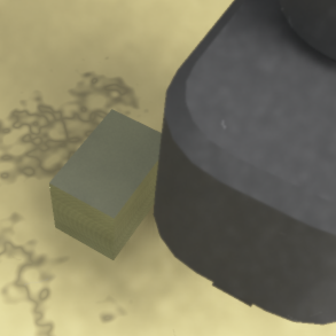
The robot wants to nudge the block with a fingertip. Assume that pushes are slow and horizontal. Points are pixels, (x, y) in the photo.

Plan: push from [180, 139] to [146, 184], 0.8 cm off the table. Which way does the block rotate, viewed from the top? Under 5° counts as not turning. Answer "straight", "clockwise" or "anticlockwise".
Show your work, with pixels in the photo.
In the photo, it goes mostly down.
The center of mass is at [112, 184]. Projected to the push's height, it's at [112, 194].
The push's line passes right of the center of mass.
Pushing down, right of the center of mass, turns it clockwise.
Answer: clockwise
